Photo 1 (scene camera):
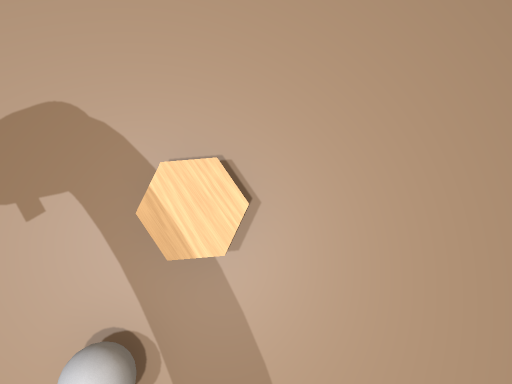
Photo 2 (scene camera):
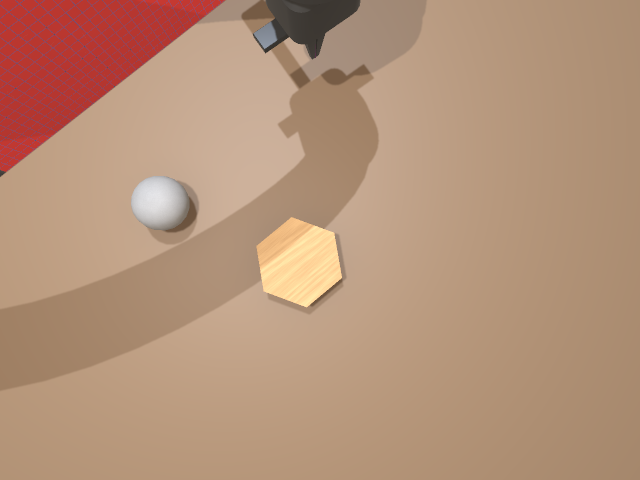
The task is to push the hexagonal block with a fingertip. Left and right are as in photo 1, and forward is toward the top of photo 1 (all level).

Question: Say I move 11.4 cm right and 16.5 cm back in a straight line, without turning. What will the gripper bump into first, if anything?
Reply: The ball
